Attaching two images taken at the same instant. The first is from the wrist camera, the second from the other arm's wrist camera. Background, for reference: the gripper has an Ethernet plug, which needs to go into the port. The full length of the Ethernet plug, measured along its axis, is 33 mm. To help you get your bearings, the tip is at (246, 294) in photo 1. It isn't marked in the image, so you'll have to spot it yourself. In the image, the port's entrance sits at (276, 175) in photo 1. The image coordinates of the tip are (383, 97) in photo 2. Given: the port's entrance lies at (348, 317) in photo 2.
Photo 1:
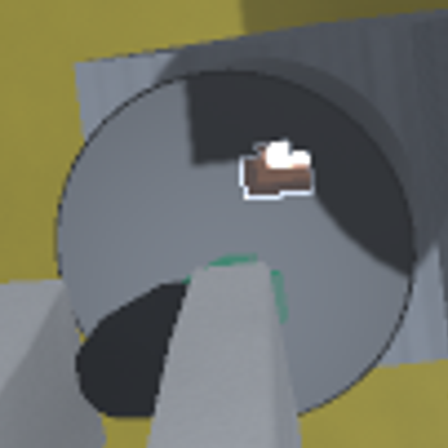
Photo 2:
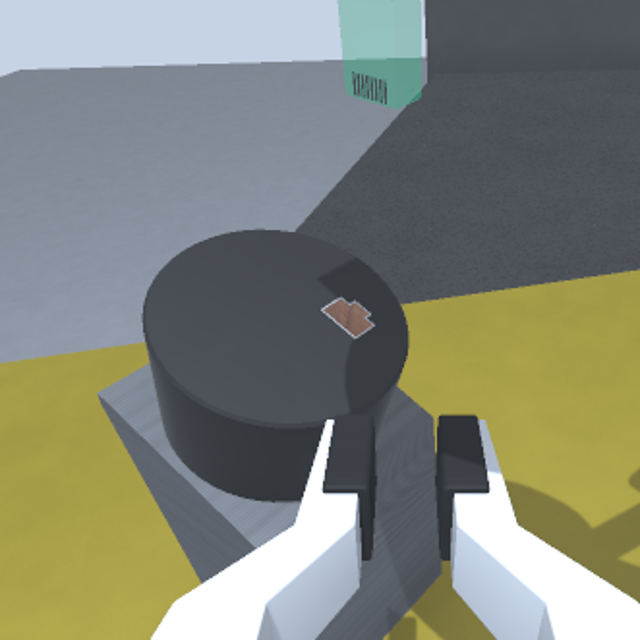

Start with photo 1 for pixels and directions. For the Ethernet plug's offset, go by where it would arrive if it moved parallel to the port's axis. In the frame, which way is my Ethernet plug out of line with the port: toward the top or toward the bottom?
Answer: bottom
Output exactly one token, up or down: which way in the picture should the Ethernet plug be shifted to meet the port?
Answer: up
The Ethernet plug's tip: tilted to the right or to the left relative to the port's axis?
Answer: Right
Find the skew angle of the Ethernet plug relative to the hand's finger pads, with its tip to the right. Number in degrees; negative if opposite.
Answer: 17.3
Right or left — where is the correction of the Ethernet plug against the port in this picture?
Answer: Left
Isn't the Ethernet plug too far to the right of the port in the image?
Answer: Yes
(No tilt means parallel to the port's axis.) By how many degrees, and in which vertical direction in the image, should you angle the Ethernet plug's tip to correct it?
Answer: 4.0° down
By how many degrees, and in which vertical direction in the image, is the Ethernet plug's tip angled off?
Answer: 4.0° up
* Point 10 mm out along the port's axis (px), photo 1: (269, 183)
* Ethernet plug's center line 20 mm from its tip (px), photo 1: (176, 341)
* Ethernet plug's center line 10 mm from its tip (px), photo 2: (380, 27)
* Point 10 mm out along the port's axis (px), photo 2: (353, 290)
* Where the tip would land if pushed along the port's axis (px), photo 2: (336, 336)
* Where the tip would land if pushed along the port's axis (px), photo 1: (296, 212)
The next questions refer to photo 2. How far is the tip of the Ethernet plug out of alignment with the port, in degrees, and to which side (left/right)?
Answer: 15.1 degrees, right
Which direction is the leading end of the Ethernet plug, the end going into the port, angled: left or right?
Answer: right
